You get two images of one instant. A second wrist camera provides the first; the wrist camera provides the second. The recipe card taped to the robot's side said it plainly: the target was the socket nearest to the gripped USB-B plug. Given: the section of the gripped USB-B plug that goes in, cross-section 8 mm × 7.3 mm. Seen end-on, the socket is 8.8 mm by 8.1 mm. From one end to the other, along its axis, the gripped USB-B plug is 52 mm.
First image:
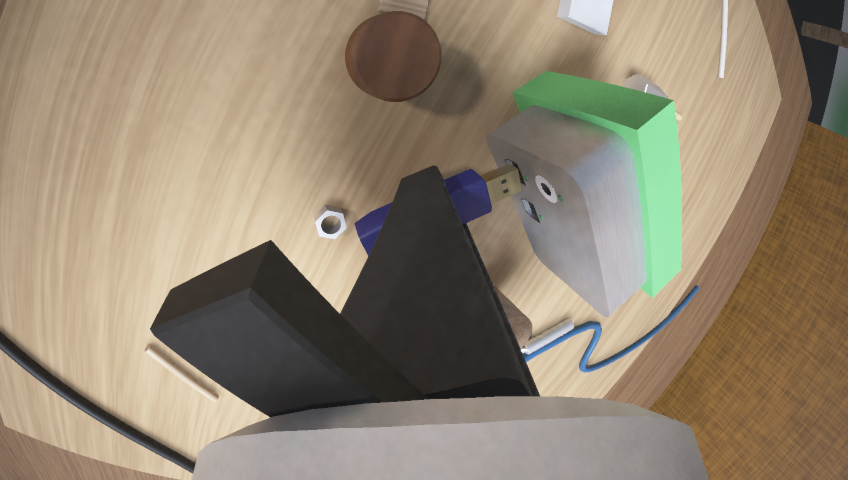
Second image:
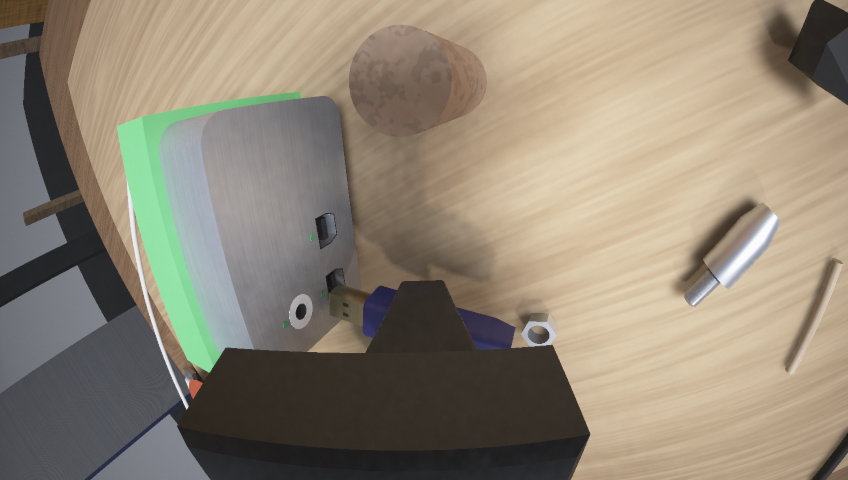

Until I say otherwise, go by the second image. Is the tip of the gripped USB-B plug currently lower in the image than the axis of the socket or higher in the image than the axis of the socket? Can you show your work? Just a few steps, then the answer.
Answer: Tip at [335, 297], socket at [336, 283]
Gap along the axis ≈ 2.6 mm
Pushed straight in, it lands at [328, 296]
Its miss has a component of 14.2 px toward the bottom of the picture
Scale that way ≈ 3.27 px/mm
Offset = 14.2 / 3.27 = 4.3 mm
Answer: lower
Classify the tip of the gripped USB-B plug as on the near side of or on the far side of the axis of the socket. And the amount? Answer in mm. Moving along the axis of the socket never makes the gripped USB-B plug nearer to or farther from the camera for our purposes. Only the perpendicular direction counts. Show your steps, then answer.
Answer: The second image: tip at [335, 297], socket at [336, 283]
The first image: tip at [514, 175], socket at [514, 170]
Let g be the gap along the axis, d the offset away from the second image's camera, and s the offset downward in the second image
s ≈ 4.3 mm
In the second image it looks 0.4 mm out along the axis: 0.82 g + 0.58 d - 0.01 s = 0.4
In the first image it looks 1.2 mm across the axis (down is positive): -0.94 d - 0.33 s = 1.2
Solving: g = 2.5 mm, d = -2.8 mm
Answer: near side, 2.8 mm
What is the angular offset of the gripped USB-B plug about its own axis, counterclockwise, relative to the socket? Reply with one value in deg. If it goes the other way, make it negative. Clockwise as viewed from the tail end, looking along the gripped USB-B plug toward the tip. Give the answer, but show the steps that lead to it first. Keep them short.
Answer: Across its tip, its midline runs from [334, 286] to [335, 308]
Matched to the socket, that would run from [334, 286] to [335, 308]
So it's rolled about 0°
Answer: 0
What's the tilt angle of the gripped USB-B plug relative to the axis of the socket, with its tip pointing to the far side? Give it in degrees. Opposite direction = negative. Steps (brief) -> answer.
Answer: If it were straight, the gripped USB-B plug would be seen about 55° from end-on
It's seen about 65° from end-on
Its tail end leans 65 - 55 = 10° to the far side, so its tip points to the near side
Answer: -10
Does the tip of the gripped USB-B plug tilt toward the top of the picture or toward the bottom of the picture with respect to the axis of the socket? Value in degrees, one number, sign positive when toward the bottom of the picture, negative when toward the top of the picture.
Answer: -6
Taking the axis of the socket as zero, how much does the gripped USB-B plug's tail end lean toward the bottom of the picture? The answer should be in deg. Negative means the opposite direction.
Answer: 6
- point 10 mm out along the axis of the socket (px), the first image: [491, 187]
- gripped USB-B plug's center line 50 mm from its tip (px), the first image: [369, 238]
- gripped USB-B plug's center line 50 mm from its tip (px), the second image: [500, 347]
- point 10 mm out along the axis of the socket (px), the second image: [363, 288]
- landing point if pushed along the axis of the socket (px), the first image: [520, 171]
